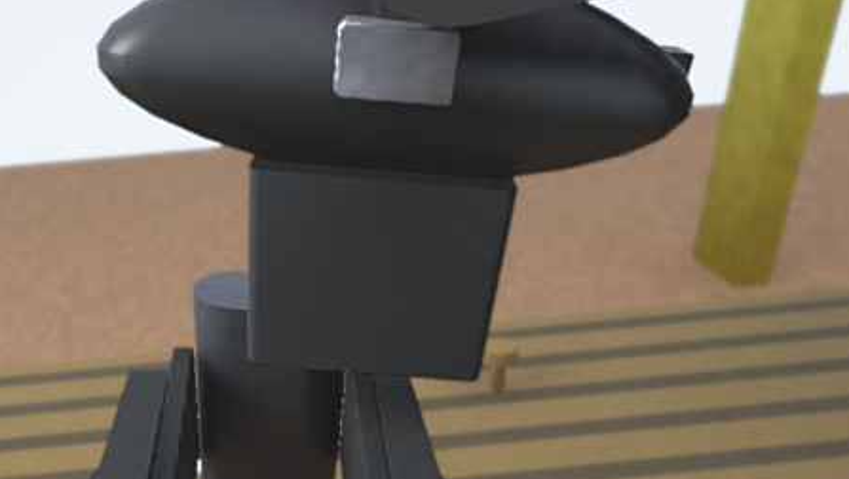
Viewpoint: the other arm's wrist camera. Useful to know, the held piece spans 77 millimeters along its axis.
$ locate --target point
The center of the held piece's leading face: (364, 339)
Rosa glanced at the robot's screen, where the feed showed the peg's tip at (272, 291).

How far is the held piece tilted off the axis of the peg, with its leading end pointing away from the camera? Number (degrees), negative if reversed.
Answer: 0.0

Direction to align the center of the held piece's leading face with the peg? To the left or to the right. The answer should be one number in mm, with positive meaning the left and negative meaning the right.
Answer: 10

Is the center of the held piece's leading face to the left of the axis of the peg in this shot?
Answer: No

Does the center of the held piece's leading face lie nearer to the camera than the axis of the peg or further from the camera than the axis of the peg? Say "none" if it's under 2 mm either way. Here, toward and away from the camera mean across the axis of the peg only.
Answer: Nearer

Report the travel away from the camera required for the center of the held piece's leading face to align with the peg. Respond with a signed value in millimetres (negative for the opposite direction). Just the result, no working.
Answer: 11

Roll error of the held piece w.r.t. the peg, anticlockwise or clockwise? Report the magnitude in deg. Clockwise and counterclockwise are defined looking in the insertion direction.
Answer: 1.7° clockwise
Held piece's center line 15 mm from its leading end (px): (380, 188)

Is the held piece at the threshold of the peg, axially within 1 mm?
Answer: Yes
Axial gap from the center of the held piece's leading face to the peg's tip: 0 mm
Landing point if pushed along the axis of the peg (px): (364, 340)
